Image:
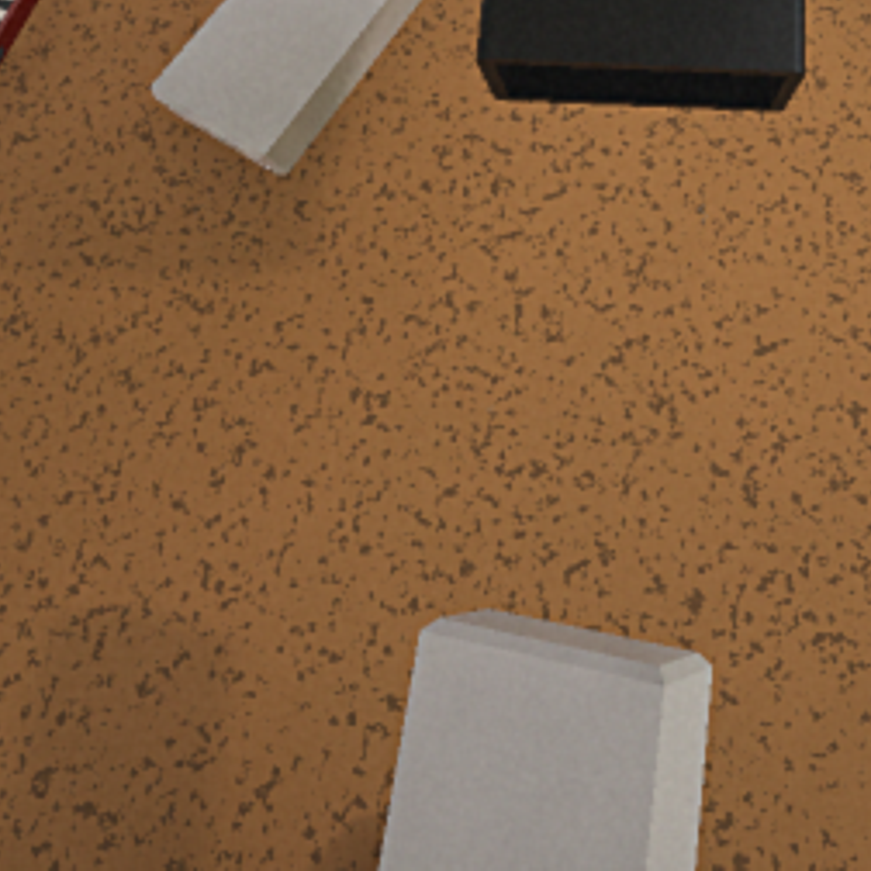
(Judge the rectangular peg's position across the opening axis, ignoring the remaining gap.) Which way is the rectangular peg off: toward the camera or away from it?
Away from the camera, 6.1 mm.

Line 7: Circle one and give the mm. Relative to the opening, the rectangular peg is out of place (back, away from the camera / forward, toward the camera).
Back, away from the camera, 6.1 mm

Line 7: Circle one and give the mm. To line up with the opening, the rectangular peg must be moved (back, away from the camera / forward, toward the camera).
Forward, toward the camera, 6.1 mm

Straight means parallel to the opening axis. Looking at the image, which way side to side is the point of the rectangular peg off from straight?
Right

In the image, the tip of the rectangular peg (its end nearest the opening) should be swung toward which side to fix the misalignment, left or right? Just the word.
left

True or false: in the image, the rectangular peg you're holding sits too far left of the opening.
True

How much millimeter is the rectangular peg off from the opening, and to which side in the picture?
4.3 mm to the left

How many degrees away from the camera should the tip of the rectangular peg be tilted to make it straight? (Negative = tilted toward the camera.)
-3°

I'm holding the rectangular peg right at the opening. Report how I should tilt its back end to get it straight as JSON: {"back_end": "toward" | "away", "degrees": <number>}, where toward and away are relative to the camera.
{"back_end": "away", "degrees": 3}

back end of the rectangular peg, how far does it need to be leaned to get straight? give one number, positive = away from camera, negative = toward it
+3°
